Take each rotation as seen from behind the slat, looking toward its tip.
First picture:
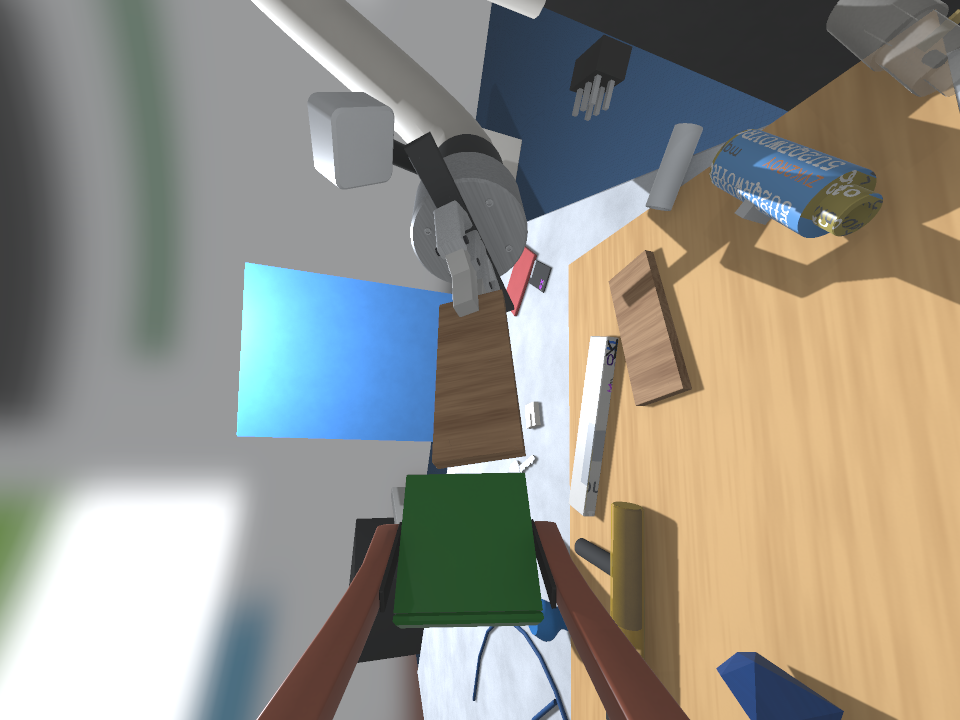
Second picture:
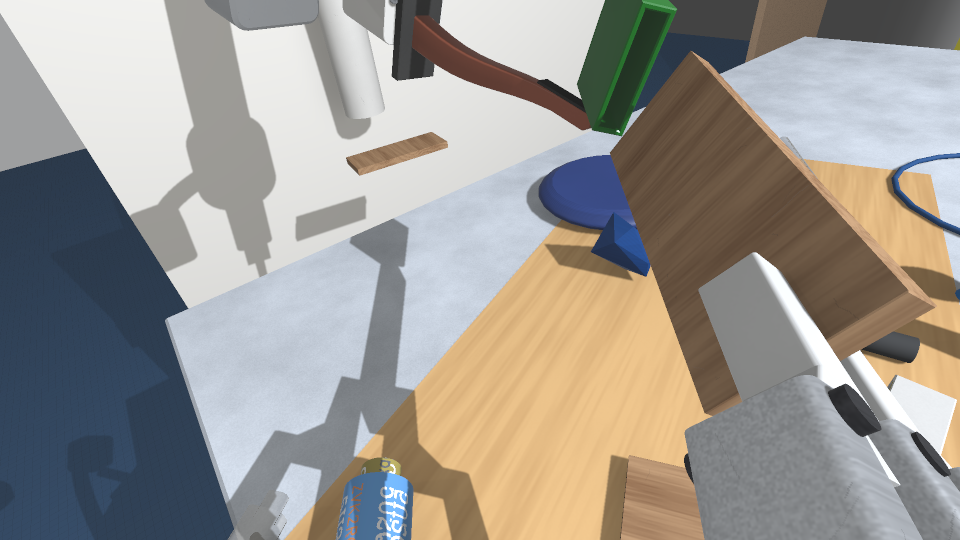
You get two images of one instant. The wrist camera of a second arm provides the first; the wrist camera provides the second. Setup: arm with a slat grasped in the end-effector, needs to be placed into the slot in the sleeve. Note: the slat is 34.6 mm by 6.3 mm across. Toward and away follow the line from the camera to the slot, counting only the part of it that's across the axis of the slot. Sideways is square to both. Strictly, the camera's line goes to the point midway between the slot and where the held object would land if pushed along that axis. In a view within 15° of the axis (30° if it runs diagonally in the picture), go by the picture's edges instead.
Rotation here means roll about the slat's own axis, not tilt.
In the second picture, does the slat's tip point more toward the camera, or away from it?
away

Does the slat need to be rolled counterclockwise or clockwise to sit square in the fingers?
clockwise

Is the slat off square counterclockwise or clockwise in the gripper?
counterclockwise
